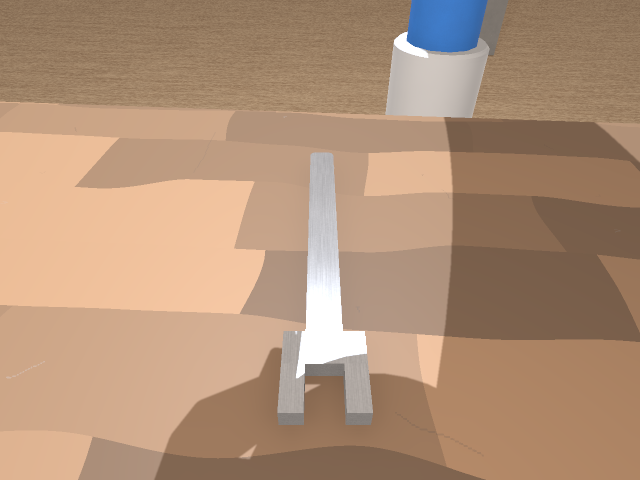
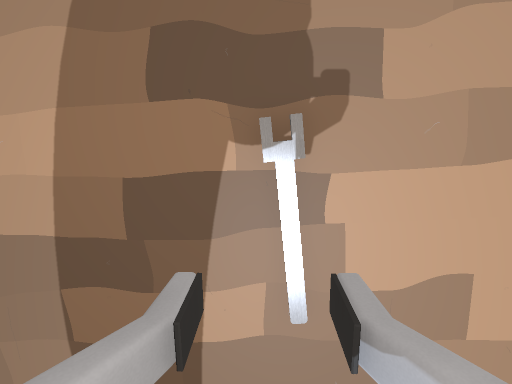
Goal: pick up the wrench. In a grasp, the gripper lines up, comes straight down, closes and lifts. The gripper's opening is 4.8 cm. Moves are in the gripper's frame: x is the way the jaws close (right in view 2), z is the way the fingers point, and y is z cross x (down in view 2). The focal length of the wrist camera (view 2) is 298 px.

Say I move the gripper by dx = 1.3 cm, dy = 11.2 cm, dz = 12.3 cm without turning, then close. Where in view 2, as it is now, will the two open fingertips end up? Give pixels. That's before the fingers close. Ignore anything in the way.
(252, 334) and (308, 334)

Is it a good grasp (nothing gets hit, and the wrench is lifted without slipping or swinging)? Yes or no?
No

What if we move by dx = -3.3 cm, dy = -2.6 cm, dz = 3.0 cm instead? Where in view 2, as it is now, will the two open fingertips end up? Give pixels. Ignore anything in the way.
(143, 205) and (246, 204)

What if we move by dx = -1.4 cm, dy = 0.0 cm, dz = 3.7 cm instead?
(190, 252) and (286, 252)

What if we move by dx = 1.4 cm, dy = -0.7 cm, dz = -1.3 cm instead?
(237, 293) and (382, 294)

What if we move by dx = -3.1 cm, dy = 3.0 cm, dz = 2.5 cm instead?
(153, 319) and (251, 320)

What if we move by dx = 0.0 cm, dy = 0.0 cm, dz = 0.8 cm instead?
(207, 281) and (325, 281)

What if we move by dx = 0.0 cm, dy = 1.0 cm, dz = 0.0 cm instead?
(204, 314) and (328, 315)
